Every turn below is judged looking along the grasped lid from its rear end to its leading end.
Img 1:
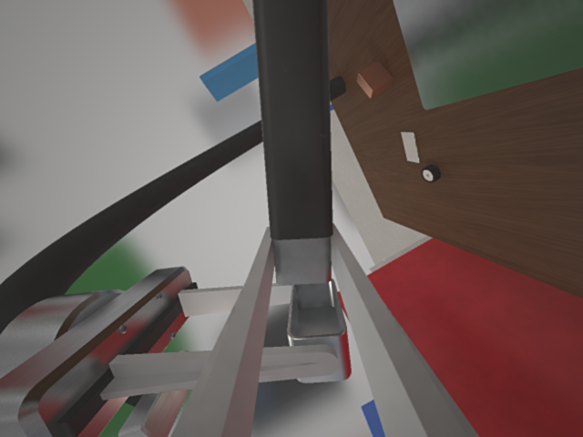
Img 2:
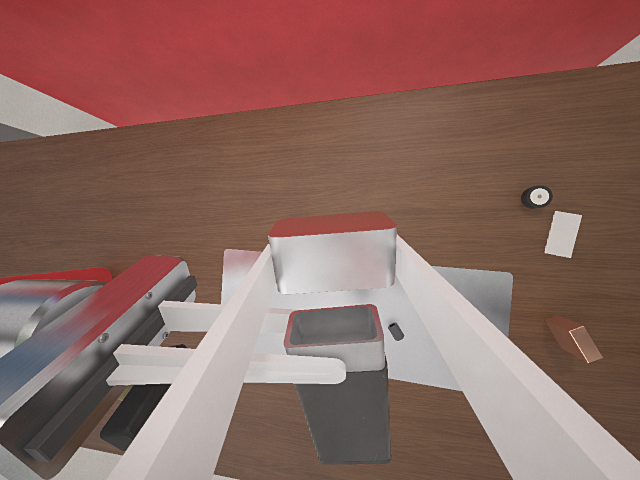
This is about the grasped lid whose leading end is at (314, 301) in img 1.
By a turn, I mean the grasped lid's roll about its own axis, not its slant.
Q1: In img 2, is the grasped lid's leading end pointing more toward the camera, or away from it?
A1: away
